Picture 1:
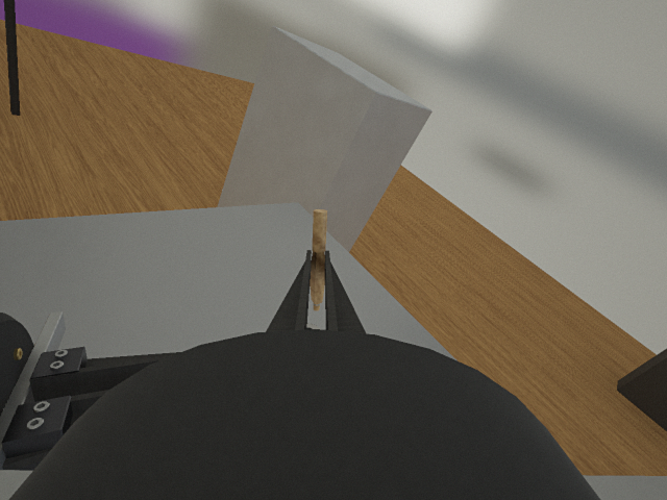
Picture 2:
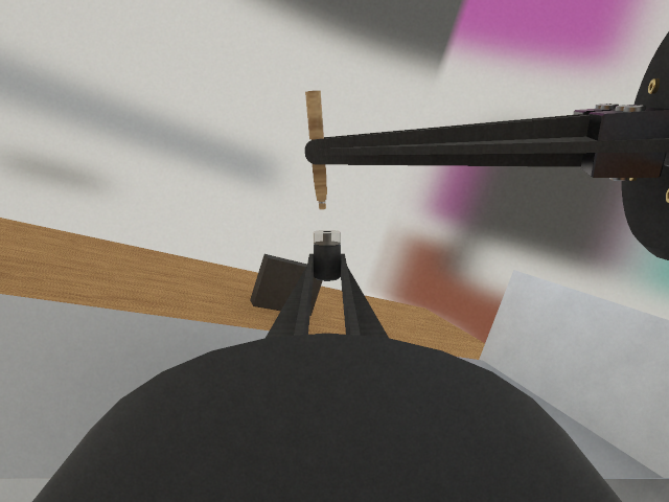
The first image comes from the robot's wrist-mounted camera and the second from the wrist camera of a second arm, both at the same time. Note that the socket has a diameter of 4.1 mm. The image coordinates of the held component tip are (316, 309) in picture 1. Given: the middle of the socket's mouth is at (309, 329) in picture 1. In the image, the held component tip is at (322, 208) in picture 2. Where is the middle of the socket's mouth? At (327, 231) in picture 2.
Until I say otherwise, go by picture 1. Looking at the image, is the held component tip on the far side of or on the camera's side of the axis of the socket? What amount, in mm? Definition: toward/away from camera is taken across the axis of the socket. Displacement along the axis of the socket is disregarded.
far side, 3.1 mm
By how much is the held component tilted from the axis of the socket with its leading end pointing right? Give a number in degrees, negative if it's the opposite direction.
+11
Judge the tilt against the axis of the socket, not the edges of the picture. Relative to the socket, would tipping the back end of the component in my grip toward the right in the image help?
Yes
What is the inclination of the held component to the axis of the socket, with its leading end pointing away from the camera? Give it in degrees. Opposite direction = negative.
+1
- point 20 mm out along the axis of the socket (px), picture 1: (317, 297)
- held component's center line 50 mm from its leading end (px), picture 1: (320, 219)
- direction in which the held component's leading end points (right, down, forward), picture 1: [-0.05, 0.95, 0.31]
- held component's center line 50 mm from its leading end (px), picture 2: (313, 101)
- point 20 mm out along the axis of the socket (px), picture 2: (327, 191)
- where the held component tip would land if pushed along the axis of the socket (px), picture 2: (322, 231)
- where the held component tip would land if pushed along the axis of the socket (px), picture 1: (311, 327)
